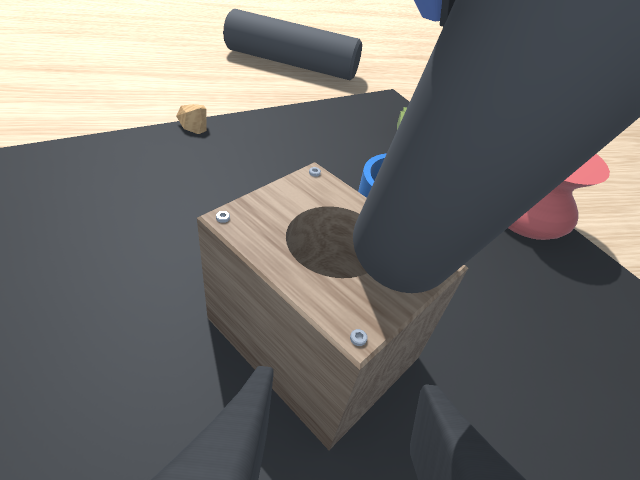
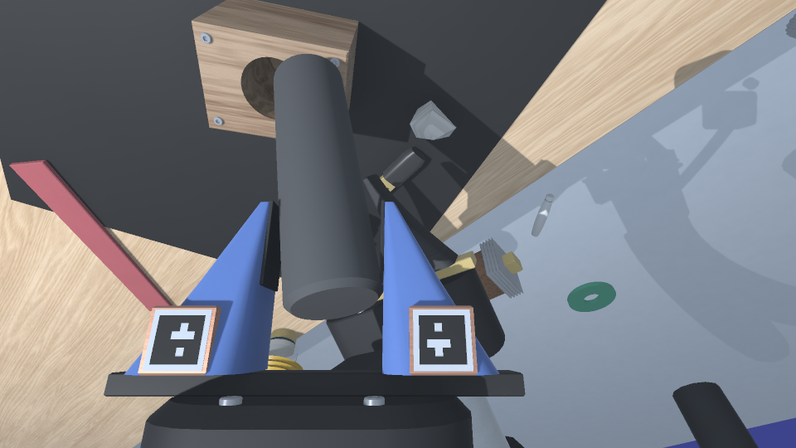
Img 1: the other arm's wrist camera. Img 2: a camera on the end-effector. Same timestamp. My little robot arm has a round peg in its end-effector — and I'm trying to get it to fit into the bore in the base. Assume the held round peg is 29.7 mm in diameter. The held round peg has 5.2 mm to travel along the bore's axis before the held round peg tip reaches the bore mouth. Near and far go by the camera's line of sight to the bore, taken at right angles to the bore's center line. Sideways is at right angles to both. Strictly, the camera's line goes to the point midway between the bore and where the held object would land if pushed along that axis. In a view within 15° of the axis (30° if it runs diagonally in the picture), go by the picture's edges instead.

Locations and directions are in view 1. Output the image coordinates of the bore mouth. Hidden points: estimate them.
(336, 239)

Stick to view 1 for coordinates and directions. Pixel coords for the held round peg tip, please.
(403, 244)

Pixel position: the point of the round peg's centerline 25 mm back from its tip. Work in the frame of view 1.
(435, 201)

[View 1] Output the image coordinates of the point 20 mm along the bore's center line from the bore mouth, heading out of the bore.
(347, 185)

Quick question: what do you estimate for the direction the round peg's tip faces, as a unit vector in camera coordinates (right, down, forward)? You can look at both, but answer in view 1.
[-0.12, 0.41, 0.90]

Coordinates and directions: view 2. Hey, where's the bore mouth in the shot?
(274, 90)

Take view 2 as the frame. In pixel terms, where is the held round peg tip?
(308, 81)

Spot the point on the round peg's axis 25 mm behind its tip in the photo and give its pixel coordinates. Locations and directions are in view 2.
(313, 120)

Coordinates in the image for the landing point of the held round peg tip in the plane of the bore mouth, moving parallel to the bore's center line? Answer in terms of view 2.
(310, 77)

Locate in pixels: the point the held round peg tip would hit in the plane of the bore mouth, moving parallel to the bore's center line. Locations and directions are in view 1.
(398, 257)

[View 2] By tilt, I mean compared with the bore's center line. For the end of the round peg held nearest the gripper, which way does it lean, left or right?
right

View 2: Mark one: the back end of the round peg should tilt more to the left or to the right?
left

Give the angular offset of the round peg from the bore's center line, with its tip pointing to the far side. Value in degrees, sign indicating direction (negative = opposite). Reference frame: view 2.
-6

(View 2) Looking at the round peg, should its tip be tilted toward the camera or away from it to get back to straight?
away

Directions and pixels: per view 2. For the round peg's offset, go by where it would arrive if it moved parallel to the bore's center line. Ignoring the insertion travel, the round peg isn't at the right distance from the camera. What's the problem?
It's too close to the camera.

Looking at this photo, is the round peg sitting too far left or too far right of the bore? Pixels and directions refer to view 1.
It's sitting too far right.

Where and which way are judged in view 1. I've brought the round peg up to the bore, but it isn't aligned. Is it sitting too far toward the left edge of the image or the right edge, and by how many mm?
The right edge, 19.0 mm
